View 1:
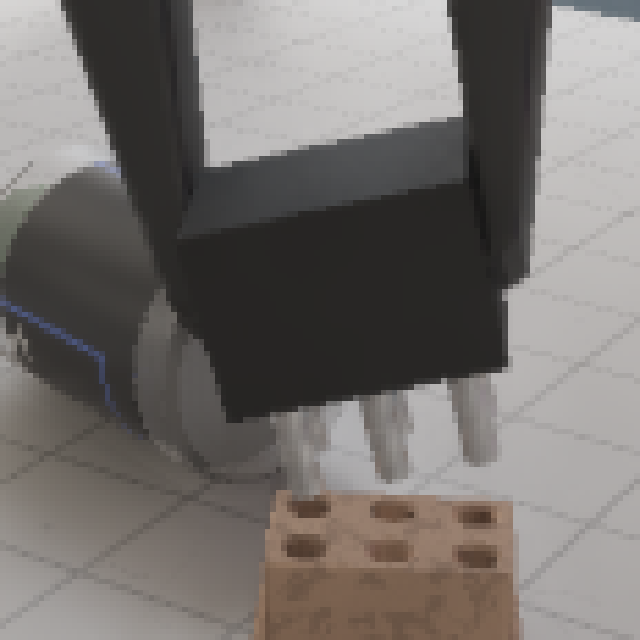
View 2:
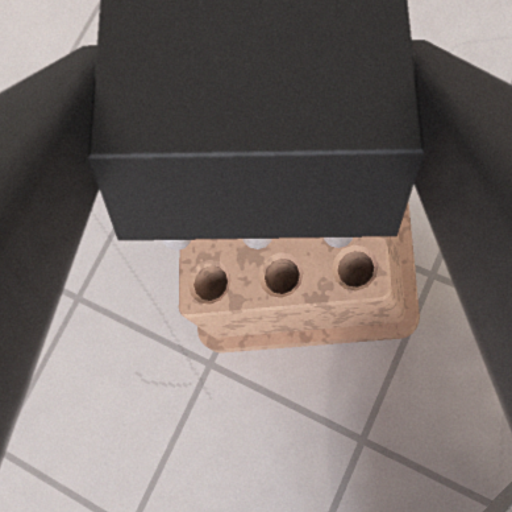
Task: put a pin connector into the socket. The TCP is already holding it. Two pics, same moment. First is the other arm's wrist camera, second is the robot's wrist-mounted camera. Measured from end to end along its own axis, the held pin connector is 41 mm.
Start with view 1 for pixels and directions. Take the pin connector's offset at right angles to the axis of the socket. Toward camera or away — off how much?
2.6 mm toward the camera.
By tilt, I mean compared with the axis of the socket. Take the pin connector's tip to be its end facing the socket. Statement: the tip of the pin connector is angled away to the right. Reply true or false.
true
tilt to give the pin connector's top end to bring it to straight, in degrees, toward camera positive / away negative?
-3°
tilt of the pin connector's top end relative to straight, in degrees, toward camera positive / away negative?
+3°
